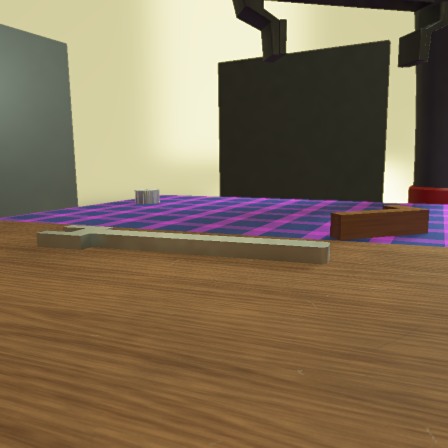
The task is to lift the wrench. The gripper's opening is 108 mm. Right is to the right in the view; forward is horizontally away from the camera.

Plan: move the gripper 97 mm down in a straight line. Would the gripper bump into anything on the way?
No.
